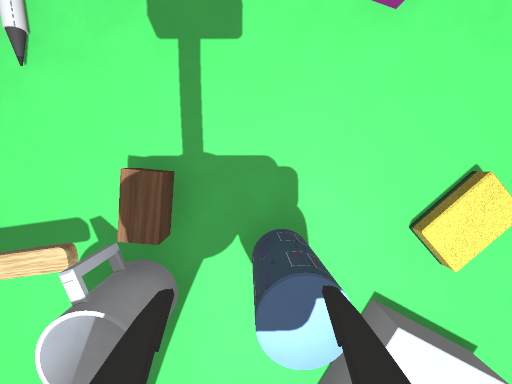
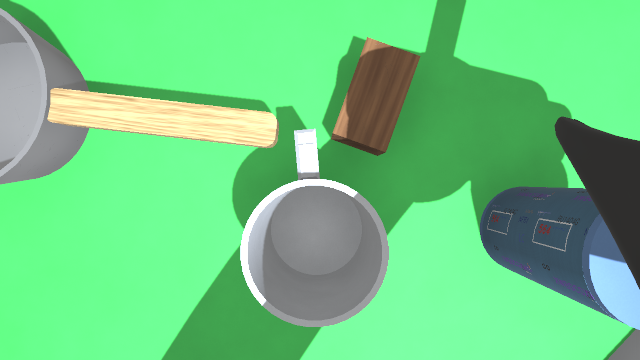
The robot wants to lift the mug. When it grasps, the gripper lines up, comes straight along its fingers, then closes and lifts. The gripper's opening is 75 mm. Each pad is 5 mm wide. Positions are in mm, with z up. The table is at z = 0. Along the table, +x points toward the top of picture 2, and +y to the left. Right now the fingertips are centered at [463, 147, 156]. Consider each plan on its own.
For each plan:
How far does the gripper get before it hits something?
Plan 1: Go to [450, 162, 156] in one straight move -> All the way
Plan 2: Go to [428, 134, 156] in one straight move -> All the way
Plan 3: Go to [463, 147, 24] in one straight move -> About 45 mm
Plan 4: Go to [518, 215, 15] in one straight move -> About 139 mm
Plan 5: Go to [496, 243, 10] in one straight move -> About 134 mm
